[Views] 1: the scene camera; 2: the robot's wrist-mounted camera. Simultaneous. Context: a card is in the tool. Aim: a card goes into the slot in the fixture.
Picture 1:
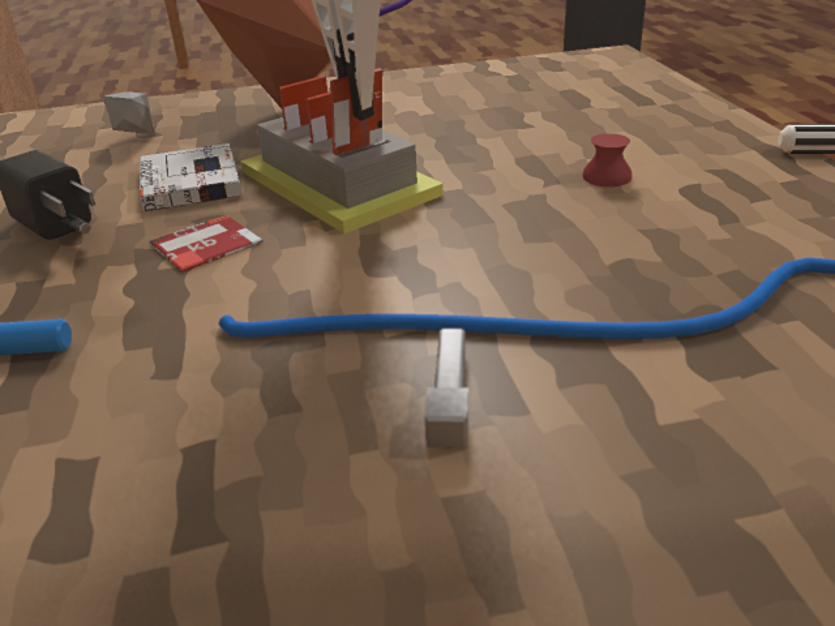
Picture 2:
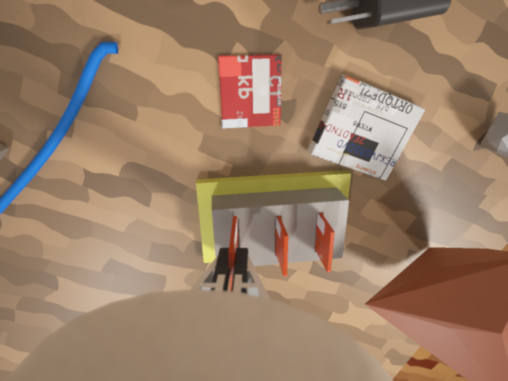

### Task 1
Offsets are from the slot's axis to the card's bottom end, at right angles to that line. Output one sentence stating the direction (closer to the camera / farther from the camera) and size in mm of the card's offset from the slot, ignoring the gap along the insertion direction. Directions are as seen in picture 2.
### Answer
The card is 3.6 mm closer to the camera.
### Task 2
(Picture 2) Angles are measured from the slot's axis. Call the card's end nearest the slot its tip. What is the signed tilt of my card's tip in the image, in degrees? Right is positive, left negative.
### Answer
7°
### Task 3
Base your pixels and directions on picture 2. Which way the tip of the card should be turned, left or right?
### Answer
It should be turned to the left.
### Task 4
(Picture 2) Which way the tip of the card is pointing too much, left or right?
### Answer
It points too much to the right.
